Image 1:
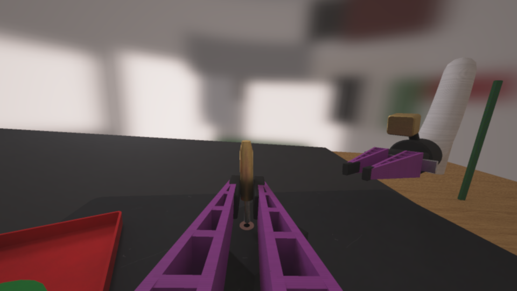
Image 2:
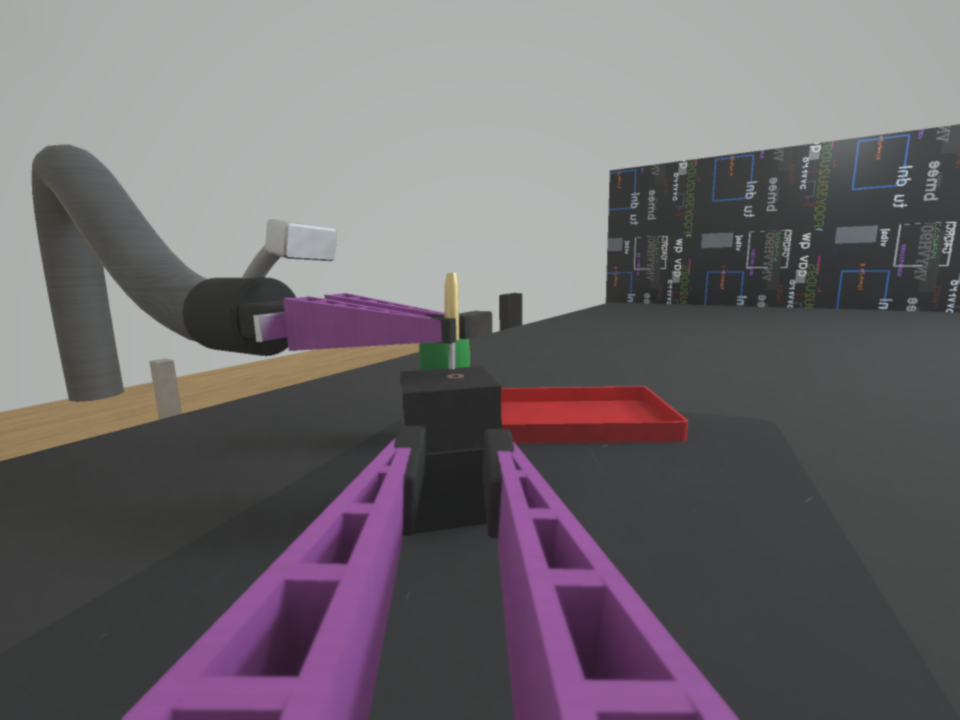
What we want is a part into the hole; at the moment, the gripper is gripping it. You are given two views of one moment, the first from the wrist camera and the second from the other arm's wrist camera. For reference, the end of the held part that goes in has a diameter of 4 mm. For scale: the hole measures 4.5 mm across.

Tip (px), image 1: (247, 222)
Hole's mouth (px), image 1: (246, 225)
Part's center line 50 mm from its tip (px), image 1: (246, 151)
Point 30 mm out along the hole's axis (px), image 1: (248, 185)
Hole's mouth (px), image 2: (455, 376)
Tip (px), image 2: (452, 369)
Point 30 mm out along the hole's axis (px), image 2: (453, 326)
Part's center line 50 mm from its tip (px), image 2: (451, 285)
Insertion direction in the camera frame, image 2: [0.02, 0.98, 0.19]
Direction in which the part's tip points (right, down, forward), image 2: [0.00, 0.99, 0.14]
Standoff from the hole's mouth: 4.1 mm
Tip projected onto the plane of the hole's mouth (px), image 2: (452, 375)
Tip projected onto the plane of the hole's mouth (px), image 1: (247, 227)

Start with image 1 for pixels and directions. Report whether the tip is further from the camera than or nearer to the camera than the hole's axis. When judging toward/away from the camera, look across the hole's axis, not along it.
Nearer

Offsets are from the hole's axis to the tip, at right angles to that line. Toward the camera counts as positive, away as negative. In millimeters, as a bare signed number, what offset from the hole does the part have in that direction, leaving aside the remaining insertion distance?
2.1

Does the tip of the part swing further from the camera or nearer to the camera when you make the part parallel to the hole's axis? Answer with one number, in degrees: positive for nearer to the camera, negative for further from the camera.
0

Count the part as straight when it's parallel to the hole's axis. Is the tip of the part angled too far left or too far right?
Too far right

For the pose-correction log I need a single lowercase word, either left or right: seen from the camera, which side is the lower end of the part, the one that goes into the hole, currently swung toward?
right
